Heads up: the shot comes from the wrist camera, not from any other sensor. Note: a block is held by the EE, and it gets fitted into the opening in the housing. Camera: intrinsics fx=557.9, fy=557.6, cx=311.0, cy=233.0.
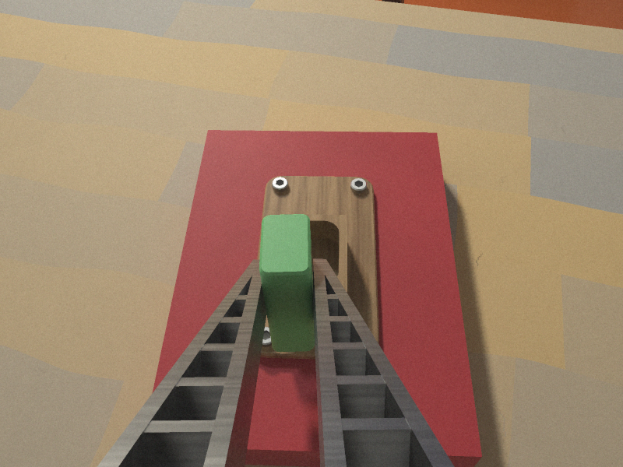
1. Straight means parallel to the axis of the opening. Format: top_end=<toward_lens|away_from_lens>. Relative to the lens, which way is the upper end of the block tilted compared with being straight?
top_end=away_from_lens
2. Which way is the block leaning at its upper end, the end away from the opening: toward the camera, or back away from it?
Back away from it
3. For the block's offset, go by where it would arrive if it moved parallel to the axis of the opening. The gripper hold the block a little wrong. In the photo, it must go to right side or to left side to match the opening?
Right side
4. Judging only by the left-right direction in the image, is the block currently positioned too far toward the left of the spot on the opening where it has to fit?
Yes
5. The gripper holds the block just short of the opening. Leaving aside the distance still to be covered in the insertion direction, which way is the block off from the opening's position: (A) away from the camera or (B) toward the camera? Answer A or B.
B
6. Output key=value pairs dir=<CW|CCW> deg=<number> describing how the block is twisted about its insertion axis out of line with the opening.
dir=CCW deg=3
